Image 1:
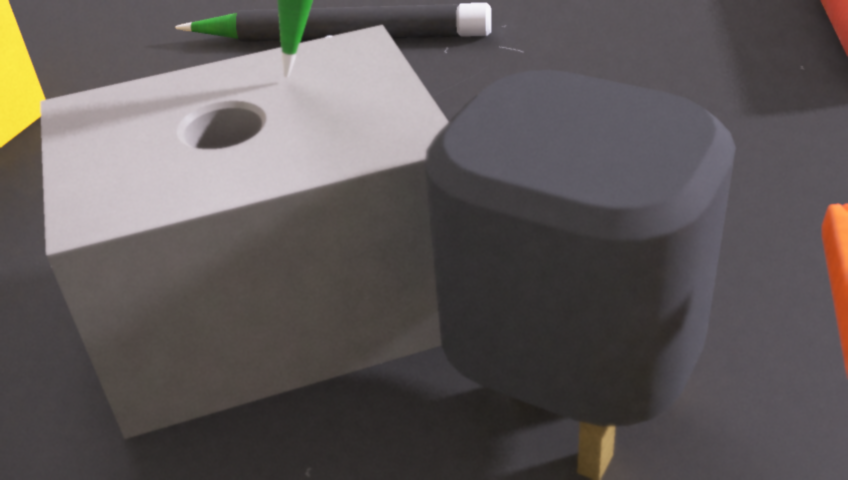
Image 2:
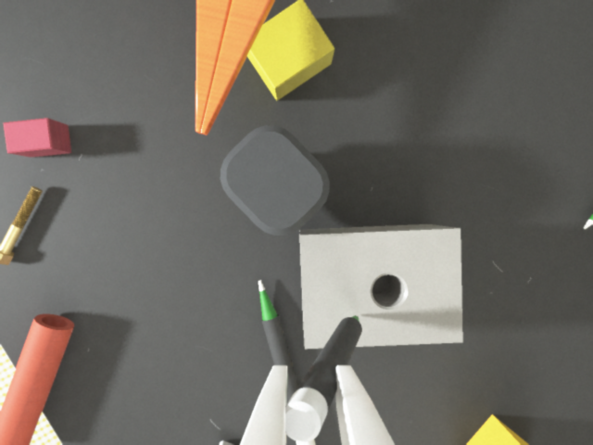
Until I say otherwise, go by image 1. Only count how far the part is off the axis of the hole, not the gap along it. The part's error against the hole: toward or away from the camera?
Away
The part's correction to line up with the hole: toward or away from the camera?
Toward
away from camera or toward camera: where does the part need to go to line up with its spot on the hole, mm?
toward camera, 11 mm
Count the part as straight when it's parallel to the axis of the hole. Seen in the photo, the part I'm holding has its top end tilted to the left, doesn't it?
No
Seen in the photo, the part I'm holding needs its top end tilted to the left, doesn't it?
Yes
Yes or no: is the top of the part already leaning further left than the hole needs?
no
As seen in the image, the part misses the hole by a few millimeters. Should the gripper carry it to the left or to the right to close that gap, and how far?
To the left, 14 mm
